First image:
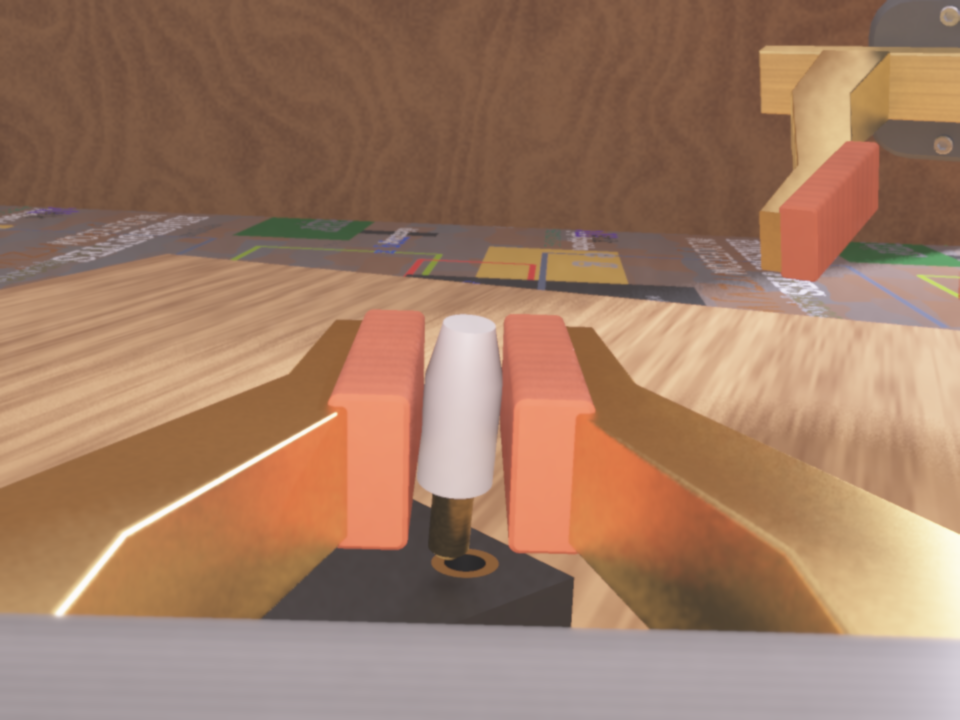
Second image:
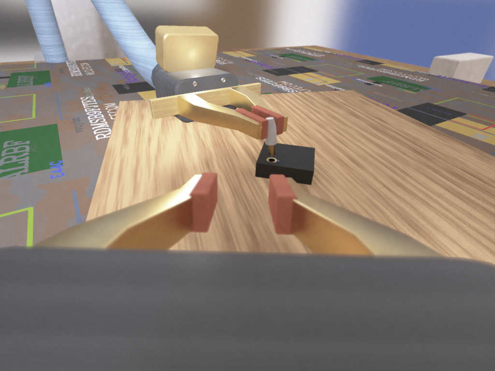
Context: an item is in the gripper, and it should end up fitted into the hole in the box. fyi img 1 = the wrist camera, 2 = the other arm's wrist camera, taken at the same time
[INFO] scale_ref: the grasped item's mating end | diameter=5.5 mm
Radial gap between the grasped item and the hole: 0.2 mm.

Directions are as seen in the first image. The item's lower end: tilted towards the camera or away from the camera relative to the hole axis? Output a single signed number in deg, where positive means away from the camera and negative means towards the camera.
9
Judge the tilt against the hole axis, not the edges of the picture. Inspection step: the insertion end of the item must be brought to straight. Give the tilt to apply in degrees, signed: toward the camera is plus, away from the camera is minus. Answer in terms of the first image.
9°
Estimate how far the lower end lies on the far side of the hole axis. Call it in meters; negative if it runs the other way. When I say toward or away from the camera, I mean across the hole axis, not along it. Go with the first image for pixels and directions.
-0.0028
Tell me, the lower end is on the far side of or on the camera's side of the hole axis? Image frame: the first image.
Camera's side
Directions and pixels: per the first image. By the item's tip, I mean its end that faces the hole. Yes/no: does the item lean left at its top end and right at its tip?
no
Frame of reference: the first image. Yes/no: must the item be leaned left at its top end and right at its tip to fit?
yes
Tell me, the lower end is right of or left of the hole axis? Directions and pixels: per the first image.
Left
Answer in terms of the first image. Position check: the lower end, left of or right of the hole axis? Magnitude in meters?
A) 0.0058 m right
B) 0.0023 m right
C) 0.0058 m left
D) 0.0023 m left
D
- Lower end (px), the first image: (447, 551)
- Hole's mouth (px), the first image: (464, 562)
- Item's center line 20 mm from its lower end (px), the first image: (460, 416)
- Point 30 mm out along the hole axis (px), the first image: (471, 349)
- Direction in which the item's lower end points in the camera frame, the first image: [-0.09, 0.92, 0.38]
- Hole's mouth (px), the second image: (271, 160)
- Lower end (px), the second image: (271, 155)
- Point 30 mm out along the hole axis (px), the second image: (275, 127)
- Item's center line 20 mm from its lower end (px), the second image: (270, 133)
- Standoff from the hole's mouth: 0.0029 m
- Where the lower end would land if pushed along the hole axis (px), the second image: (271, 158)
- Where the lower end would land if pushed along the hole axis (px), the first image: (447, 571)
